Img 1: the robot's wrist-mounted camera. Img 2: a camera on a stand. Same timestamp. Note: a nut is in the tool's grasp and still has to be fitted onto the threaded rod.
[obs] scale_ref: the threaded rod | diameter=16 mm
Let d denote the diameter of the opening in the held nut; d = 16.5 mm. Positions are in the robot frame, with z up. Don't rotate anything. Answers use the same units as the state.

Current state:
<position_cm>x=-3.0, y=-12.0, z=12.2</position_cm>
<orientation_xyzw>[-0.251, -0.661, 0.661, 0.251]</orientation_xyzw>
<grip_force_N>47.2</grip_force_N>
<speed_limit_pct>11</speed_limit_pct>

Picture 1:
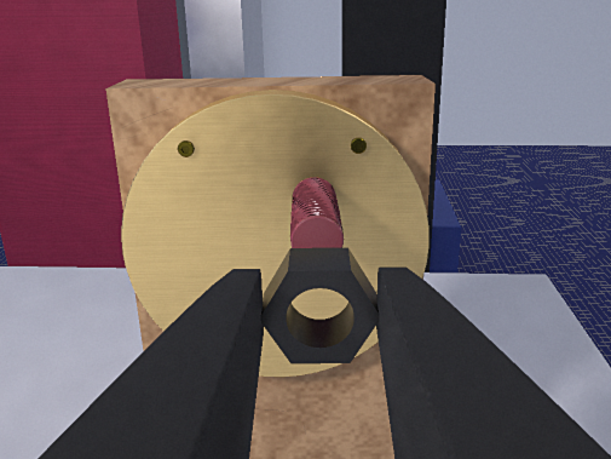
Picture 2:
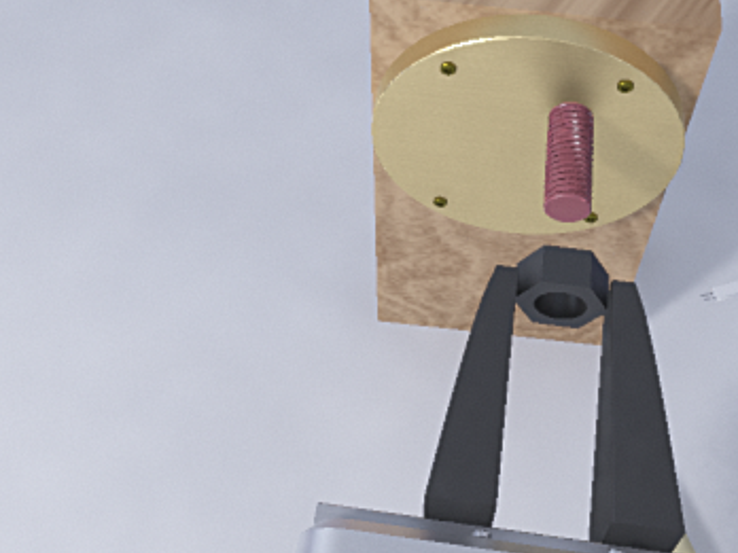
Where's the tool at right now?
x=-3.0, y=-12.0, z=12.2

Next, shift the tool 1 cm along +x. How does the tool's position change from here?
x=1.0, y=0.0, z=0.0
